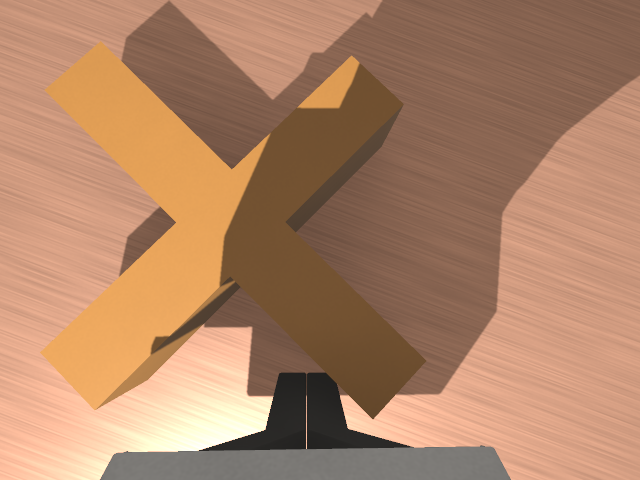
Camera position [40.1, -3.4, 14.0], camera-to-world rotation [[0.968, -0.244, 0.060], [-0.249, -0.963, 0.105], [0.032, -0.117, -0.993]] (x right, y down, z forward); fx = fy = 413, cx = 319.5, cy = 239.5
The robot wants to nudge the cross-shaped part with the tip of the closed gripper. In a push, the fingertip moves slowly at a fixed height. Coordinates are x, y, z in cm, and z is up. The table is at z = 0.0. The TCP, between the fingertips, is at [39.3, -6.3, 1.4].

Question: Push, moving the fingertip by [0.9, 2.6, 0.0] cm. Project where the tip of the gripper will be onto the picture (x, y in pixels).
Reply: [315, 293]

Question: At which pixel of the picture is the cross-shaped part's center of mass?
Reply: [241, 231]

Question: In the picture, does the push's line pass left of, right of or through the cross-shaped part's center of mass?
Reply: Right of it

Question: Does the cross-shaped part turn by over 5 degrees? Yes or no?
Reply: Yes

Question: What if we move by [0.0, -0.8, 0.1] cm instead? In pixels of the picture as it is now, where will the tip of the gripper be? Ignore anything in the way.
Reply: [313, 416]

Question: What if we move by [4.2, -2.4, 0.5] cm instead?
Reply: [470, 437]

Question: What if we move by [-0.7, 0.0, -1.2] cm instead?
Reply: [285, 385]
